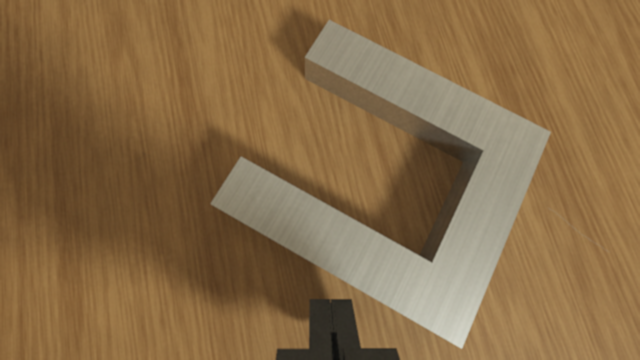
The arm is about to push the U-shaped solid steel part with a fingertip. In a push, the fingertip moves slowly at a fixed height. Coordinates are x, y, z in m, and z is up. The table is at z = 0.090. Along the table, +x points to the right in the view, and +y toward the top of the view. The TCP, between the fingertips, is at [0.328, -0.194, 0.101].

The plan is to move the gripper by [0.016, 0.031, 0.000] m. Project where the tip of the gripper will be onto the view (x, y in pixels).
[362, 249]

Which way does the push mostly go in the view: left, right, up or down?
up

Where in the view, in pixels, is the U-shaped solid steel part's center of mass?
[400, 180]

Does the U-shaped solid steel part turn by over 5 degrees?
No

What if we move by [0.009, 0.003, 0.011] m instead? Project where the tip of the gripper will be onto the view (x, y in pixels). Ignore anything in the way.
[353, 315]

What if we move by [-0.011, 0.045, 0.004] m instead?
[305, 218]
